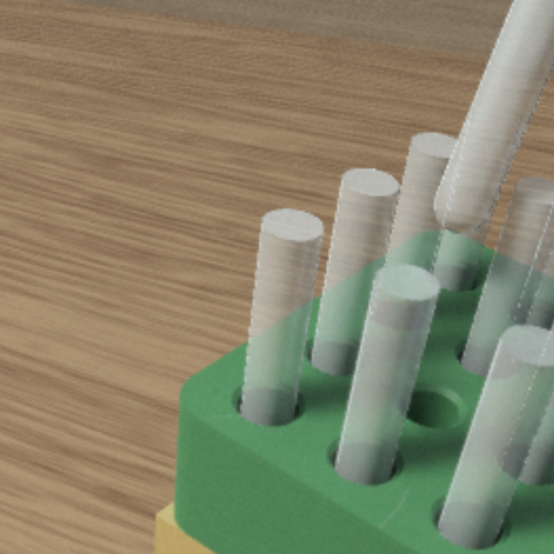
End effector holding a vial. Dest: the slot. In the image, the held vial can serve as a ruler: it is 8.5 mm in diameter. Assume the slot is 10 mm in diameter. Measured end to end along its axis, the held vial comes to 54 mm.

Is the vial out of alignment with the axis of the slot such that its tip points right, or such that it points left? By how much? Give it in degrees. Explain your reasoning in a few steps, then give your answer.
Tip at (451, 230)
20 mm back along its center line: (510, 90)
If it were straight, that would be at (487, 93)
The difference has a component of 20.8 px right
At about 7.3 px/mm, that's 20.8 / 7.3 = 2.8 mm
Its back end leans asin(2.8 / 20) = 8° that way, so its tip points left
Answer: 8° left

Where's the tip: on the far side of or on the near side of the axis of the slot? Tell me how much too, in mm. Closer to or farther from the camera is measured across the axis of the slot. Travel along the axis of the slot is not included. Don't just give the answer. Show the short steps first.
Tip at (451, 230), slot at (430, 405)
Gap along the axis ≈ 24.0 mm
Pushed straight in, it lands at (416, 363)
Its miss has a component of 36.5 px to the far side
Scale that way ≈ 3.53 px/mm
Offset = 36.5 / 3.53 = 10.3 mm
Answer: 10.3 mm to the far side

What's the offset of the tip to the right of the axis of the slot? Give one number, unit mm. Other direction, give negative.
-4.1

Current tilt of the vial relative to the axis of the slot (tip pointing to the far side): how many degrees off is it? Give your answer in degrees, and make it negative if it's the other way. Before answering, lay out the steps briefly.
If it were straight, the vial would be seen about 63° from end-on
It's seen about 78° from end-on
Its back end leans 78 - 63 = 15° to the far side, so its tip points to the near side
Answer: -15

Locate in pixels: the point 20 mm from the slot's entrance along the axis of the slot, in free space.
(462, 295)
